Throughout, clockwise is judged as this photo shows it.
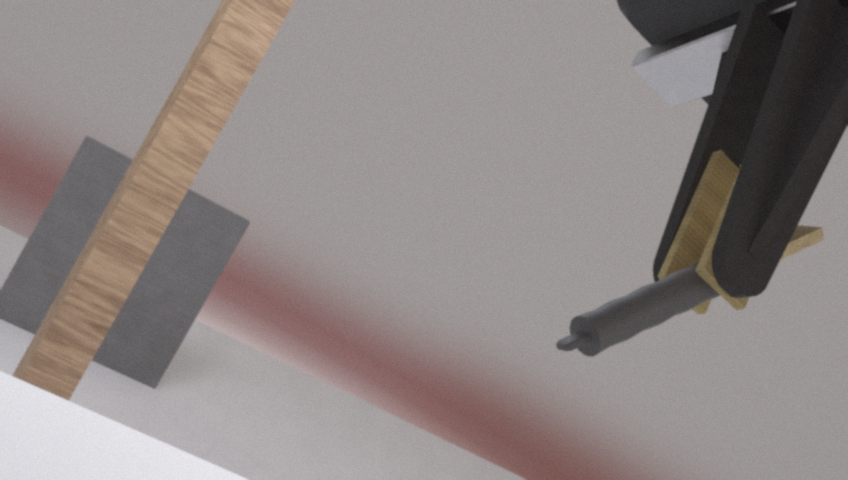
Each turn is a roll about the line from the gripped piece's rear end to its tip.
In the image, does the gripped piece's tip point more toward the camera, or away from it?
toward

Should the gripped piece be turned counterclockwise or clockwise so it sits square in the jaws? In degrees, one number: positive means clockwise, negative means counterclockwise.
-12
